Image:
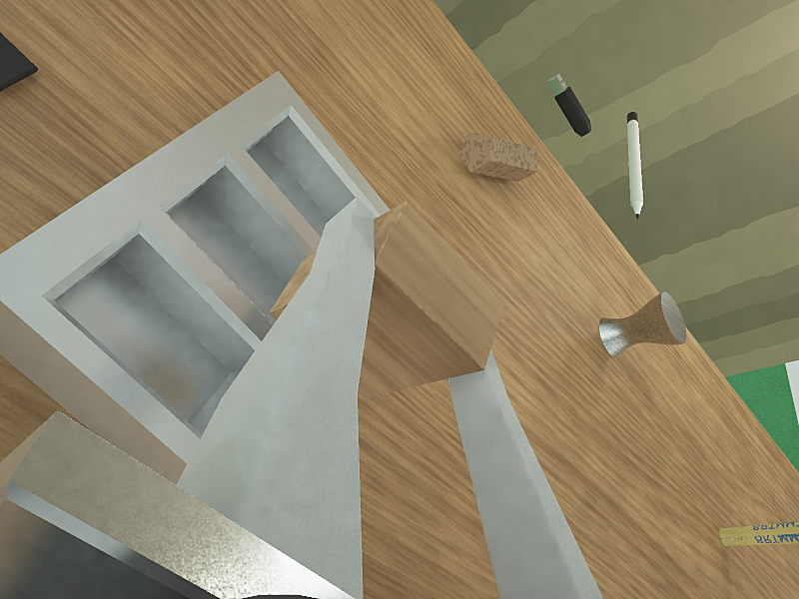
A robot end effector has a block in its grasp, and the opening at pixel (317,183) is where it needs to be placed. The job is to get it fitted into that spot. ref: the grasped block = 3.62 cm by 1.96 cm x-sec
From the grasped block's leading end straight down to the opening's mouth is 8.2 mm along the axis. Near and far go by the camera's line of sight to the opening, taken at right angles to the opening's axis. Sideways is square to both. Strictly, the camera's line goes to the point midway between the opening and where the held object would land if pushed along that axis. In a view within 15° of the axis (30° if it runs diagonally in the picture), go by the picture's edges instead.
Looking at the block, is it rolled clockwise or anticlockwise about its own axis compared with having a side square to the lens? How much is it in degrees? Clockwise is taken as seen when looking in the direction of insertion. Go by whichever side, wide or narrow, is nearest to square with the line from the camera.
34 degrees anticlockwise
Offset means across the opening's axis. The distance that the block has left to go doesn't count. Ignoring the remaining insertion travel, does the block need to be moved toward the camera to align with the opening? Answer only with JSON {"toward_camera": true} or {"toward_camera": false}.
{"toward_camera": false}
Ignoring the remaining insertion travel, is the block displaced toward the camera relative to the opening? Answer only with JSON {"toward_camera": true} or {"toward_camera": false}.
{"toward_camera": true}
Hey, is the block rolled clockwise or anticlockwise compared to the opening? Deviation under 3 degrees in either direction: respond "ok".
anticlockwise
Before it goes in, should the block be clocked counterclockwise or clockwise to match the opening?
clockwise
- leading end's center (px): [335, 329]
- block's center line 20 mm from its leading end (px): [383, 310]
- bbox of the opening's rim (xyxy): [248, 112, 375, 256]
